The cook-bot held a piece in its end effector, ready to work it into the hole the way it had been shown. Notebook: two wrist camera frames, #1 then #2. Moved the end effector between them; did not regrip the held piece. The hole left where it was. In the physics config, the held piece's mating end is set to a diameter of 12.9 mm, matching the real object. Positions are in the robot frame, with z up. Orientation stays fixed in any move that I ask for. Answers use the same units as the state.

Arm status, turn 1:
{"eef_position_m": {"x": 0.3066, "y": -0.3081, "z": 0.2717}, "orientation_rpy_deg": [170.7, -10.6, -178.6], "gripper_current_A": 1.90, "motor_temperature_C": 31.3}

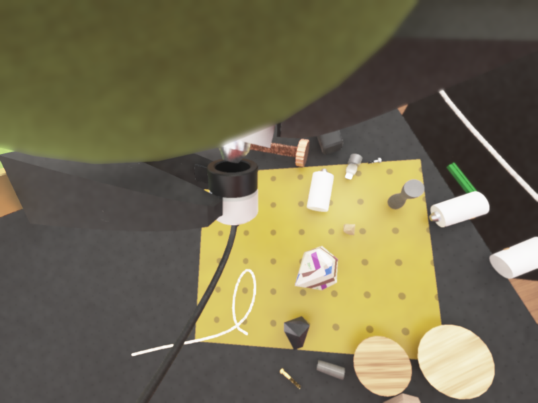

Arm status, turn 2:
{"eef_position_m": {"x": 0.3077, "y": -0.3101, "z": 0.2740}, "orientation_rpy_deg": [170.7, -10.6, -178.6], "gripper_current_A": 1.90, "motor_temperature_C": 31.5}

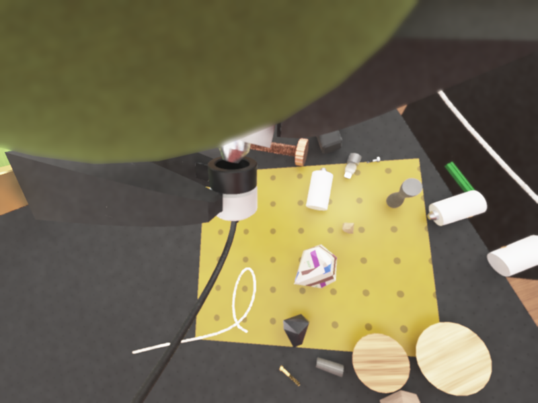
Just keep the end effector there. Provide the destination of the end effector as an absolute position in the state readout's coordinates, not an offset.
{"x": 0.3077, "y": -0.3101, "z": 0.2740}
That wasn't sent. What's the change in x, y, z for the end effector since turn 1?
{"x": 0.0011, "y": -0.0020, "z": 0.0023}
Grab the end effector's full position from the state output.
{"x": 0.3077, "y": -0.3101, "z": 0.2740}
